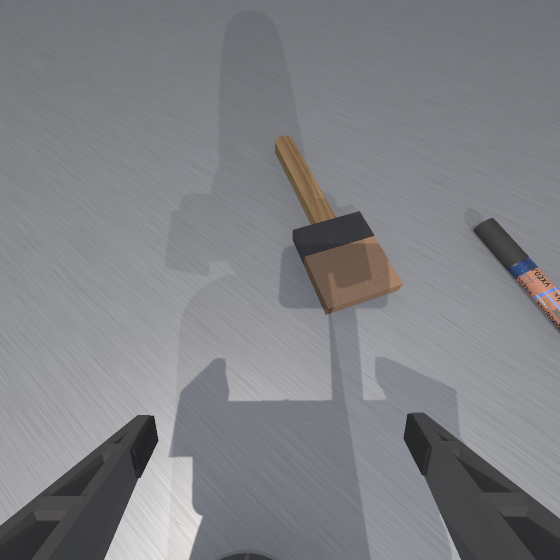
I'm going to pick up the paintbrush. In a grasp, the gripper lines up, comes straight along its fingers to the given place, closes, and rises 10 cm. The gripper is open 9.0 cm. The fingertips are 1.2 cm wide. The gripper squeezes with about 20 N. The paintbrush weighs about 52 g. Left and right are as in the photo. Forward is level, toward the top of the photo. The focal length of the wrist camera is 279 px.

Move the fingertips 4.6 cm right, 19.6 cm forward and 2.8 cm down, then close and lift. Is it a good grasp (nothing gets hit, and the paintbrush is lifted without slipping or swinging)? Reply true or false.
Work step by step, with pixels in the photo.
Open fingertips: [282, 141] and [398, 140]
Their height above the table: 5.0 cm
Way in: clear.
Between the pads: nothing. They close 4.8 cm short of it.
Answer: false
